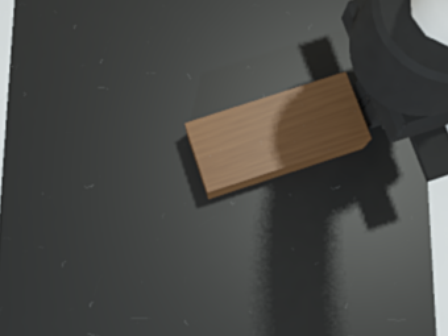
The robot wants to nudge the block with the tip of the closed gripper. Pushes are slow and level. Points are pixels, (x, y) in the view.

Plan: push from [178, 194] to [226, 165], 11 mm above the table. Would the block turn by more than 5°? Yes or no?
No
